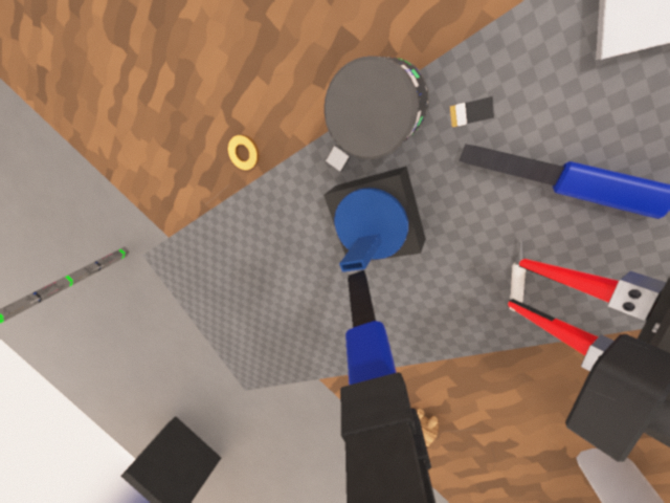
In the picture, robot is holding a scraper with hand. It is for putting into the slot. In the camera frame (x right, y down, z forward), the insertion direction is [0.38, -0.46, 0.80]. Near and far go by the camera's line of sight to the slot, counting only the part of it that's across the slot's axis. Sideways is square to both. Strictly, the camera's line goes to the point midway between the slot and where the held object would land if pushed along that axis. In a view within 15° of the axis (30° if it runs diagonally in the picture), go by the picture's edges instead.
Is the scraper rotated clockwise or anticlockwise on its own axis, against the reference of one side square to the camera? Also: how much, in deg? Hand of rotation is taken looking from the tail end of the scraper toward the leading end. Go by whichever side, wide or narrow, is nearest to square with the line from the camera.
11.7° anticlockwise
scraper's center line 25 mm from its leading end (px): [359, 291]

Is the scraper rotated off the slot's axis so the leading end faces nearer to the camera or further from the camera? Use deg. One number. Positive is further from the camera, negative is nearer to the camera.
14.0

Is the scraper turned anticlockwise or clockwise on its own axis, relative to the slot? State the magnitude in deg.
1.2° anticlockwise
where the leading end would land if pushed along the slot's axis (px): [357, 270]
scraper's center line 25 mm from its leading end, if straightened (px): [344, 291]
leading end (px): [356, 272]

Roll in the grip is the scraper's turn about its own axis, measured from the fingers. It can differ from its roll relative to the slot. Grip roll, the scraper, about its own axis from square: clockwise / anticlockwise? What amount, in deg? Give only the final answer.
0.0°
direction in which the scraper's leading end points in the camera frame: [0.00, -0.43, 0.90]
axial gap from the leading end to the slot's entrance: 3.0 mm

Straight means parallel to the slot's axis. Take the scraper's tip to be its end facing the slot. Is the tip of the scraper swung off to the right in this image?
No.
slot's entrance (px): [352, 266]
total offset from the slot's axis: 5.2 mm
